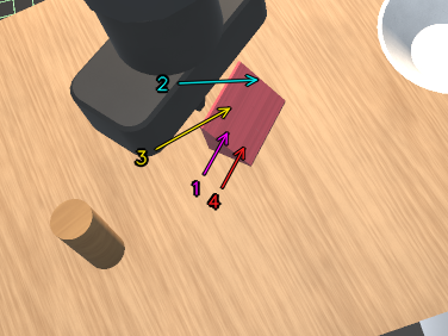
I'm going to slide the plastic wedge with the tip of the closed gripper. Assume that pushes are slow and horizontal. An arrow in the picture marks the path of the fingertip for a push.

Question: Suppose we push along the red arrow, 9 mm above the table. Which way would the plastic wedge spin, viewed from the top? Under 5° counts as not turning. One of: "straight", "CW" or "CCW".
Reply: CCW

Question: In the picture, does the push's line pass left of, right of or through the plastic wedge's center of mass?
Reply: Right of it

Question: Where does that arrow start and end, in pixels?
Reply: From (222, 187) to (243, 148)
